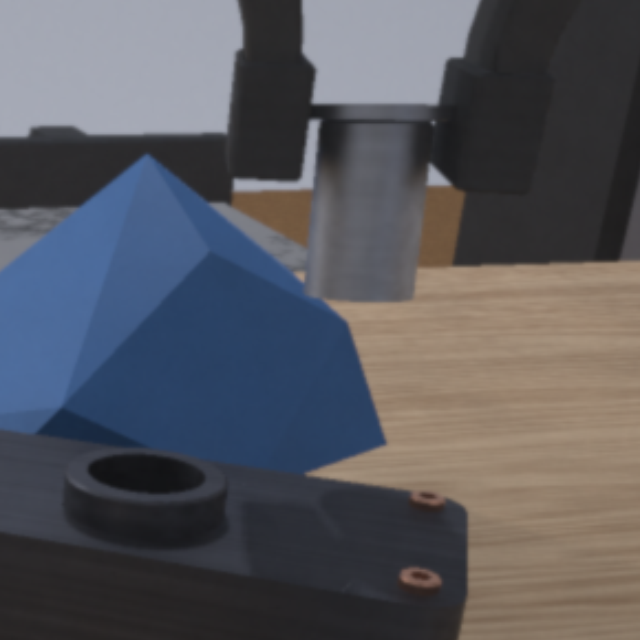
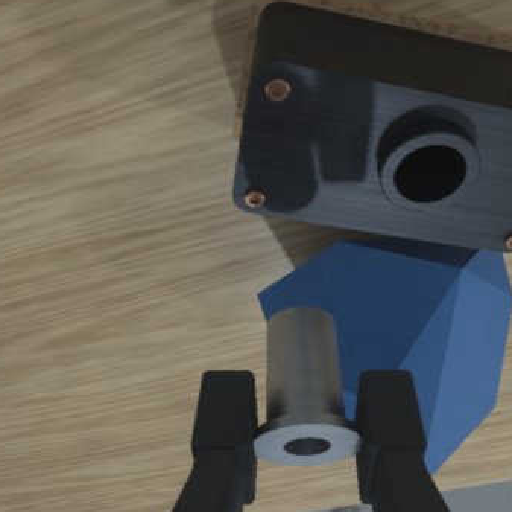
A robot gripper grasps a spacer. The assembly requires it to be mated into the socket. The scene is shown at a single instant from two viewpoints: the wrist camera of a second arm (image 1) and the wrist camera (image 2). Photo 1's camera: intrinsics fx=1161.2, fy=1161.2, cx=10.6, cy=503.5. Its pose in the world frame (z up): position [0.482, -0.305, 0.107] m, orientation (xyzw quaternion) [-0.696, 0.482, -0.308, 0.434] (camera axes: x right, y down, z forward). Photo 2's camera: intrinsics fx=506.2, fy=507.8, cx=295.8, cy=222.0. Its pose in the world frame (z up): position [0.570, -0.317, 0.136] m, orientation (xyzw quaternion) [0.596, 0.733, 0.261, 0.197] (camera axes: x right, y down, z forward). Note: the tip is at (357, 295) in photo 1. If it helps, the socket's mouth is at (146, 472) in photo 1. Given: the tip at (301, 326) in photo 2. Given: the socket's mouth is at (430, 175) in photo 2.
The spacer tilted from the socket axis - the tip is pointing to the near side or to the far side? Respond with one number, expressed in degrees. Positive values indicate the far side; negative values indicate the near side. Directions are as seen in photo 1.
-3

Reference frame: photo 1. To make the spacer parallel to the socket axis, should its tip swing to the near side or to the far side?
Far side
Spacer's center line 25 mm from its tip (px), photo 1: (376, 115)
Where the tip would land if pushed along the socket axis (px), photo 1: (337, 431)
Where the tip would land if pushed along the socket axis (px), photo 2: (300, 258)
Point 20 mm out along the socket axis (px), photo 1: (158, 326)

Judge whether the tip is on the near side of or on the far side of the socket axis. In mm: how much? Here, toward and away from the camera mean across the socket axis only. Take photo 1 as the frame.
Far side, 29 mm

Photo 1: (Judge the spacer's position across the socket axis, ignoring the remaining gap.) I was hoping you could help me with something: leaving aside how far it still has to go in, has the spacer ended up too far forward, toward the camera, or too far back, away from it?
back
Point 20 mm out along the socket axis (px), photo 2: (450, 238)

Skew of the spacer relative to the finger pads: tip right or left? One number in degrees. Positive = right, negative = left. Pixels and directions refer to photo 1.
2
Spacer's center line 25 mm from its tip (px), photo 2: (306, 439)

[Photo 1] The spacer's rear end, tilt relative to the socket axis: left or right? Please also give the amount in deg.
Left, 2 degrees

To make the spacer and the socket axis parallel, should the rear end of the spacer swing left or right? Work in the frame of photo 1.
Right

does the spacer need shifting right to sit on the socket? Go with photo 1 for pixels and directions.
no

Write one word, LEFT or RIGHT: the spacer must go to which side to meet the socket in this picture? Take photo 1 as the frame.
LEFT
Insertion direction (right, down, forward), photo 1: [-0.04, 0.93, 0.36]
